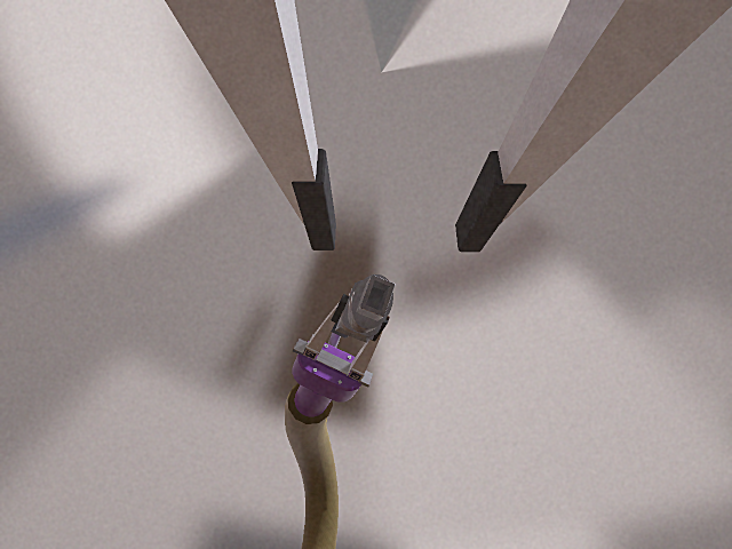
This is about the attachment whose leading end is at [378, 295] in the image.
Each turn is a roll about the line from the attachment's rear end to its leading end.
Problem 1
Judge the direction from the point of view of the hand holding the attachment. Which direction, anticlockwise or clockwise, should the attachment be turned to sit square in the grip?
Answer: anticlockwise
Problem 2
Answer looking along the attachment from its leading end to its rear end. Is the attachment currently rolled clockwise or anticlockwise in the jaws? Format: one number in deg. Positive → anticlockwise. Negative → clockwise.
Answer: 4
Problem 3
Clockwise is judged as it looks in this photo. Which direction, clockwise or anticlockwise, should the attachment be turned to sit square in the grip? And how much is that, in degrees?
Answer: 4° clockwise
